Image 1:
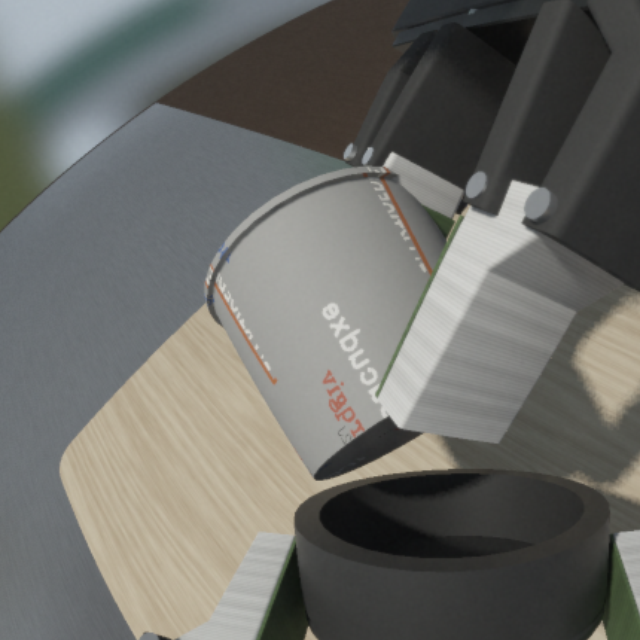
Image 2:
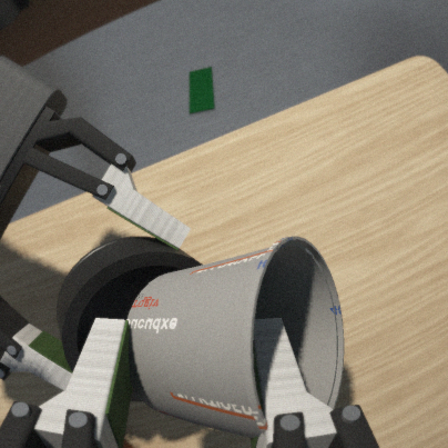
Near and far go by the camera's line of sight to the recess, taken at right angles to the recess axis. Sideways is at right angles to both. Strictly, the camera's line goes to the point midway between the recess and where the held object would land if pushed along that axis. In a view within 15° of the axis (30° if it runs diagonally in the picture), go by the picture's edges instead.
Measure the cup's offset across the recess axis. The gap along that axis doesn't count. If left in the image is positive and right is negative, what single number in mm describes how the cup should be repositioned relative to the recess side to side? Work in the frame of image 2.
+7.2 mm
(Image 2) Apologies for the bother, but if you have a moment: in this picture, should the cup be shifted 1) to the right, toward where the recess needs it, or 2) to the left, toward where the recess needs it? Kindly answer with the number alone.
2
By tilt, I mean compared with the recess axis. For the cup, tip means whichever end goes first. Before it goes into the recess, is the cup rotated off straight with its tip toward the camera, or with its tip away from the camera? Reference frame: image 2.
It's rotated with its tip away from the camera.
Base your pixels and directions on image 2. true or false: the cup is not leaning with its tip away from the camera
false
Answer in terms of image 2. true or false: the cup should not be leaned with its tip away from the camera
true
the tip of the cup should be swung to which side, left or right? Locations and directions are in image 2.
right
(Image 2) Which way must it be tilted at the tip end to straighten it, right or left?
right
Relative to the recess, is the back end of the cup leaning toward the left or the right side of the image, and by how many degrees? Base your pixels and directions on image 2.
Toward the right side, 34 degrees
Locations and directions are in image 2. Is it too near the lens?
Yes
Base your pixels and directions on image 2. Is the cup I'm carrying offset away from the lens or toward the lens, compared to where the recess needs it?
It's offset toward the lens.
